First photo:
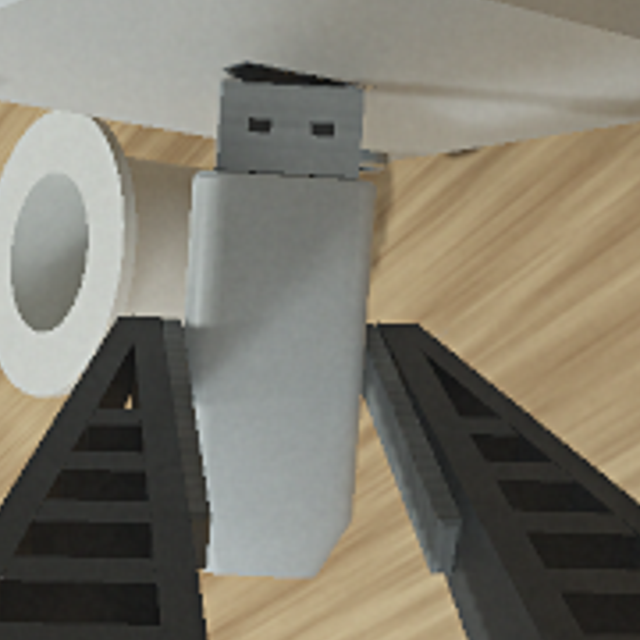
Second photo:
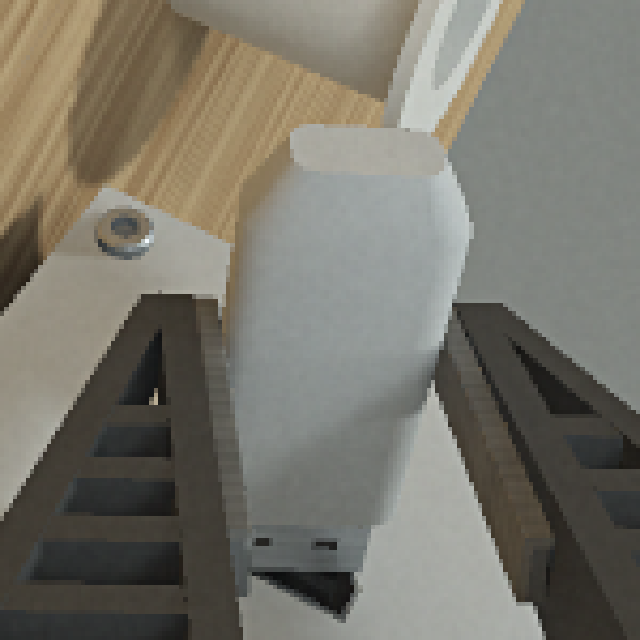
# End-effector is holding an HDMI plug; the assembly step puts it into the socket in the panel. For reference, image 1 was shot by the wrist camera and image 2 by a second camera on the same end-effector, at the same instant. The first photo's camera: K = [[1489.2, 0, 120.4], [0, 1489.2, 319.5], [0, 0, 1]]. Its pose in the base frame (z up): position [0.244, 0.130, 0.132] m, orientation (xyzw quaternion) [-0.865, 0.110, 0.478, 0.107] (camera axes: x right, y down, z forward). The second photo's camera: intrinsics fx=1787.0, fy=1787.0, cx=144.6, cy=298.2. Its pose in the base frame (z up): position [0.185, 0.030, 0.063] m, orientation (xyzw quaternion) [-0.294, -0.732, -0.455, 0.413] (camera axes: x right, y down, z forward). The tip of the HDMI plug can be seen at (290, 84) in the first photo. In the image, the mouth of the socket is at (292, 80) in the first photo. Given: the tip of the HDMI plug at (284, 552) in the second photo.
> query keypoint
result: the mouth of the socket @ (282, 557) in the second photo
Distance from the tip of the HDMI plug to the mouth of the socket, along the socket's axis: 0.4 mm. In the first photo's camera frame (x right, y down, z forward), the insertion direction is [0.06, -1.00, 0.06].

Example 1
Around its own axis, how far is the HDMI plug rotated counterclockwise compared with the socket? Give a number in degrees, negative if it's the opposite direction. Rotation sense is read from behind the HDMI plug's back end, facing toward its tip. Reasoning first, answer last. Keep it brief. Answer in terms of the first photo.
Across its tip, its midline runs from (220, 80) to (361, 89)
Matched to the socket, that would run from (232, 78) to (345, 91)
So it's rolled about 29° counterclockwise
Answer: 29

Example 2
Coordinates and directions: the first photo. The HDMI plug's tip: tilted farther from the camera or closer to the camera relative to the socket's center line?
closer

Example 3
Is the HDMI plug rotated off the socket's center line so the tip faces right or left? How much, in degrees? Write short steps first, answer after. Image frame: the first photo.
Tip at (290, 84)
30 mm back along its center line: (270, 386)
If it were straight, that would be at (274, 388)
The difference has a component of 4.3 px left
At about 10.16 px/mm, that's 4.3 / 10.16 = 0.4 mm
Its back end leans asin(0.4 / 30) = 1° that way, so its tip points right
Answer: right, 1°
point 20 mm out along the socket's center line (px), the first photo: (282, 282)
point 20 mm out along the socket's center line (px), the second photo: (315, 438)
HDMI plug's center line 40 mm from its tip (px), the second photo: (349, 236)
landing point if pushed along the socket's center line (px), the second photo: (283, 555)
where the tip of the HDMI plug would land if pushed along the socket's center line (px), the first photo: (290, 80)
